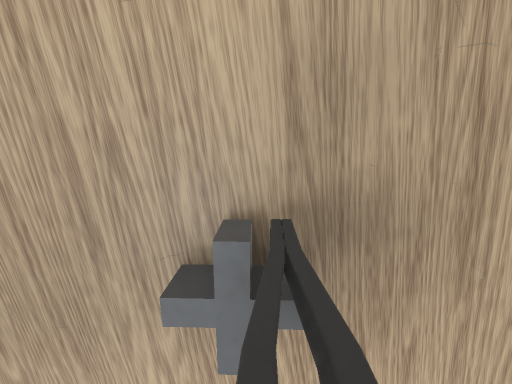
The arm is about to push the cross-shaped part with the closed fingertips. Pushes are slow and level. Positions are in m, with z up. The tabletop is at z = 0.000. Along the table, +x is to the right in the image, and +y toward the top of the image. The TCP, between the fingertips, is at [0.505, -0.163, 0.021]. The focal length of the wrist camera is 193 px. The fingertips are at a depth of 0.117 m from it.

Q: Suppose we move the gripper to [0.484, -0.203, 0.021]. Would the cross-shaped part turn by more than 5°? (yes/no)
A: no

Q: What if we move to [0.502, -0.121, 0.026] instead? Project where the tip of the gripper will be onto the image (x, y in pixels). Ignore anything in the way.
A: [278, 161]

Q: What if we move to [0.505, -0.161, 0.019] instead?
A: [280, 225]

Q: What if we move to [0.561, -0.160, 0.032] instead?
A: [386, 233]

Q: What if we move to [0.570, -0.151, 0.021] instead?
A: [391, 211]

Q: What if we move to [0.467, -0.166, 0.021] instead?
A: [217, 234]

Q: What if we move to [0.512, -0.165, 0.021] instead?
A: [291, 233]
